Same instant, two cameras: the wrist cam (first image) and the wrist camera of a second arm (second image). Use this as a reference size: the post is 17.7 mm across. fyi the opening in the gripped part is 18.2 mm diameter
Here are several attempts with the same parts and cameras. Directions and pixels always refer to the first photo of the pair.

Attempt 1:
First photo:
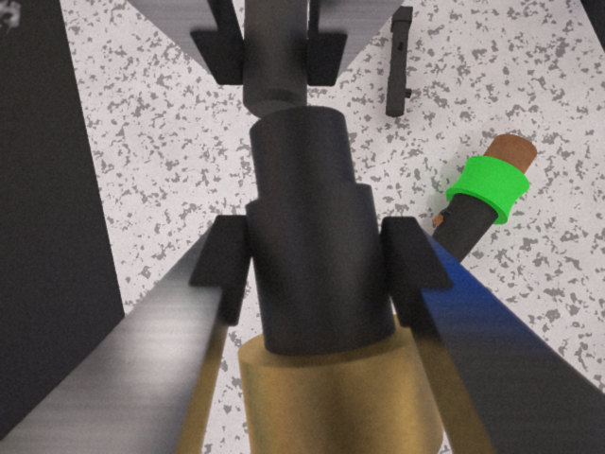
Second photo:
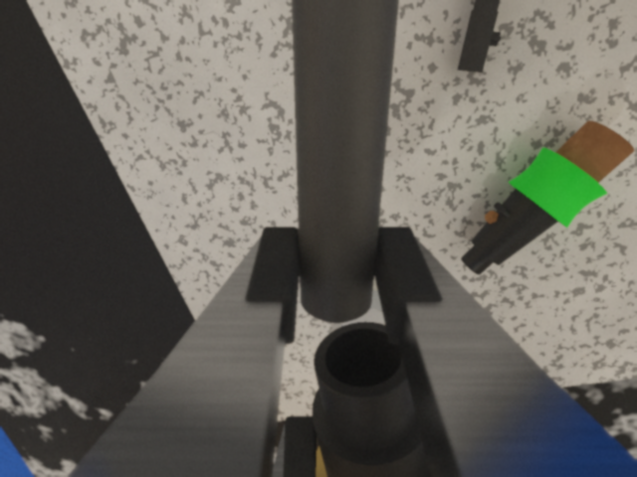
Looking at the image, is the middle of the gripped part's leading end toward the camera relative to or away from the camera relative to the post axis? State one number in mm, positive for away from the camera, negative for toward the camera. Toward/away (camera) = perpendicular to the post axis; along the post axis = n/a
-9.2

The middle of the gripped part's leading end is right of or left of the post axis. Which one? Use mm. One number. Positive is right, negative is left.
5.9

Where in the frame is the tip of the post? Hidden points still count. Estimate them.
[274, 111]

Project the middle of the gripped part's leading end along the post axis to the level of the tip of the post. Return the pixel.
[297, 96]

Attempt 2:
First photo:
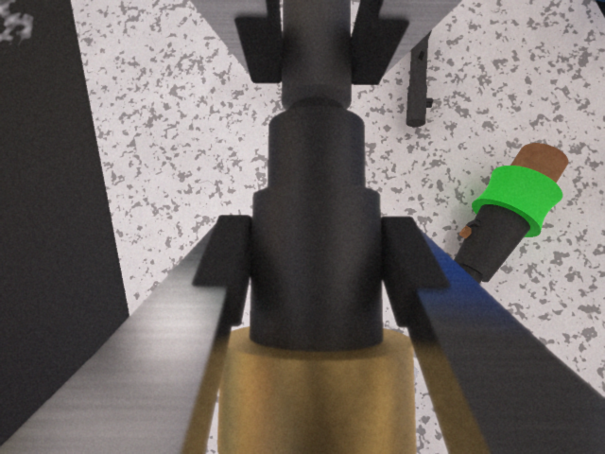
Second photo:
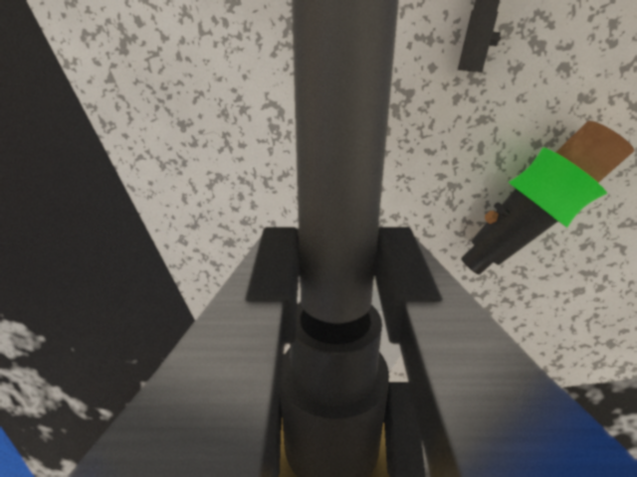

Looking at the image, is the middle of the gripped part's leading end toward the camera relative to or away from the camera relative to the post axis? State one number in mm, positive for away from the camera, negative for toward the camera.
0.0

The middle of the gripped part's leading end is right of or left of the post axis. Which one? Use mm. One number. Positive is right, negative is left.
0.0

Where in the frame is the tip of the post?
[316, 110]

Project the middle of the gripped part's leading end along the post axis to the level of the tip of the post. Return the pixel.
[316, 110]

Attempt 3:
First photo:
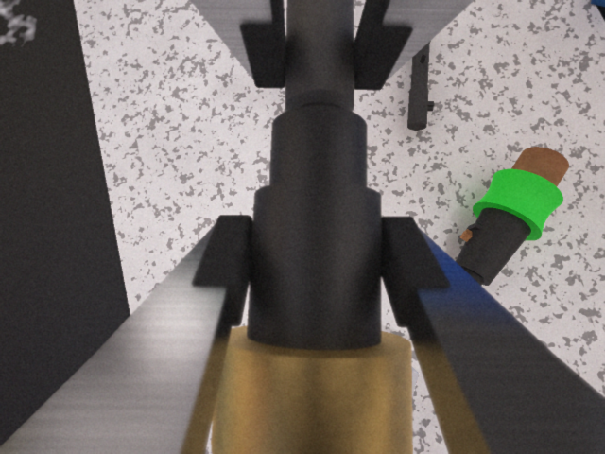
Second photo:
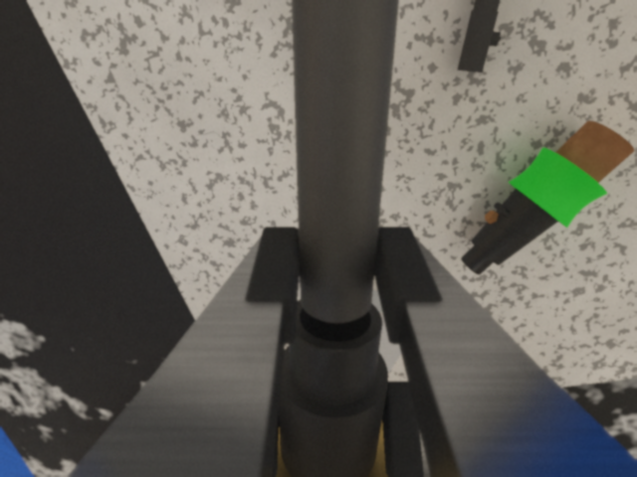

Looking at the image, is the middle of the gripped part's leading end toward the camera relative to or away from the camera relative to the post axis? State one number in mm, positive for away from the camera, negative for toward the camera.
-0.2

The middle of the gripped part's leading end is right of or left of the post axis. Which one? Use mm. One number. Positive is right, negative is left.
0.0

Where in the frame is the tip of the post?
[319, 115]

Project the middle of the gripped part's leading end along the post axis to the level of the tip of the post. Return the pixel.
[319, 115]
